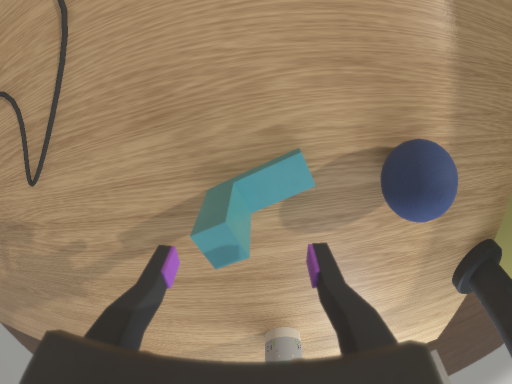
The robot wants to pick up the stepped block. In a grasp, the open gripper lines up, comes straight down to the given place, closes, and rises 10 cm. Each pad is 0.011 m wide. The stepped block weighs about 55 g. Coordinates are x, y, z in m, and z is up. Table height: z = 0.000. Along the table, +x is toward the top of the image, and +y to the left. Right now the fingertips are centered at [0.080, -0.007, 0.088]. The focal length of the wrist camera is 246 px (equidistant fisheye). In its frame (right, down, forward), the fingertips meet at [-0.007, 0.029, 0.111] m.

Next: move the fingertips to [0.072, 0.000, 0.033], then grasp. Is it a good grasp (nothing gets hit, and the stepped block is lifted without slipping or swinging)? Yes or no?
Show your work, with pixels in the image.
Open fingertips: [191, 209] and [281, 207]
Their height above the table: 0.033 m
Way in: clear.
The fingers overlap it by 0.029 m from their tips.
Width at the pads: 0.027 m
Once gripped, the pads press on it about 10° from head-on.
Weight: about 55 g
Center of mass: [239, 208], 0.014 m horizontally from the middle of where it's gripped
The pads can hold that.
Answer: Yes

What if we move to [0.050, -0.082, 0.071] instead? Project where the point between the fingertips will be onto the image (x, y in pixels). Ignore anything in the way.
[364, 269]

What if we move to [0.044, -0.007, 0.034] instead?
[246, 242]
